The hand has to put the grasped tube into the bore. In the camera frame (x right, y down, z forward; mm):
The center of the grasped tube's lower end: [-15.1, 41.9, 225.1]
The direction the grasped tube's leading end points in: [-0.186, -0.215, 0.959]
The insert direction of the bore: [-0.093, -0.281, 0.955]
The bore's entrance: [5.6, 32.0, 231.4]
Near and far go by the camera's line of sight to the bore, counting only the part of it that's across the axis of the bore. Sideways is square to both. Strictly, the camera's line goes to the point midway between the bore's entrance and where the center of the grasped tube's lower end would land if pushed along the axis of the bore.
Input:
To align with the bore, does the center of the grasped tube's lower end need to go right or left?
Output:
right

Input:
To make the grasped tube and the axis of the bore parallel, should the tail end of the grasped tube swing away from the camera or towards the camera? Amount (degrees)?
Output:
2.9° away

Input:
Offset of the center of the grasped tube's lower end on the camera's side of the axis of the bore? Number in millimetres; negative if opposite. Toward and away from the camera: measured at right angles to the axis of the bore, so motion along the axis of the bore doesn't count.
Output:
-4.6

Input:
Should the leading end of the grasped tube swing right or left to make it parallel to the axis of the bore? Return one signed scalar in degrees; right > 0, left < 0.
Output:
5.8
